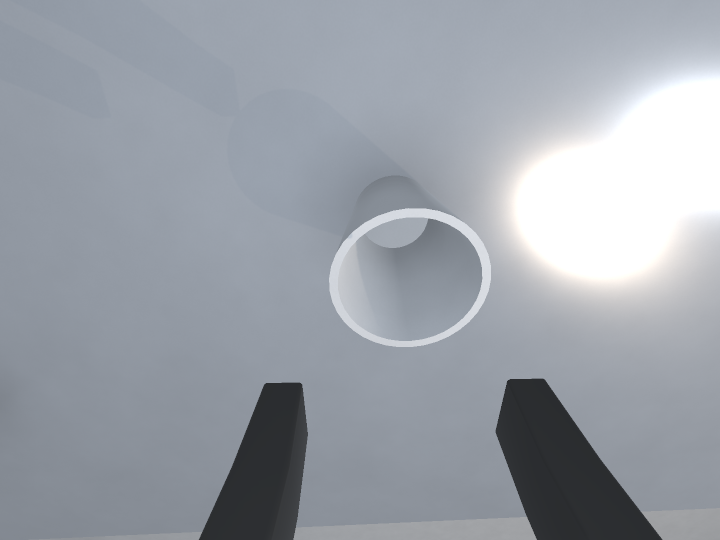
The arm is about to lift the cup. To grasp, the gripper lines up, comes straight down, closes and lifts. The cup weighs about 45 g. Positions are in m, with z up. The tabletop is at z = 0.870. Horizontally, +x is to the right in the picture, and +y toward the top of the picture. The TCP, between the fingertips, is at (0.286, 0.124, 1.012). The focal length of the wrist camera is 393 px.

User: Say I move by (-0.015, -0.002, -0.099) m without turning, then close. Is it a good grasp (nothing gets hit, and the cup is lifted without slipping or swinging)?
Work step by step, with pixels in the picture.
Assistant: Open fingertips: (298, 247) and (402, 246)
Their height above the table: 0.043 m
Way in: clear.
The fingers overlap it by 0.034 m from their tips.
Width at the pads: 0.007 m
Once gripped, the pads press on it about 10° from head-on.
Weight: about 45 g
Center of mass: (399, 242), 0.028 m horizontally from the middle of where it's gripped
The pads can hold that.
Answer: Yes
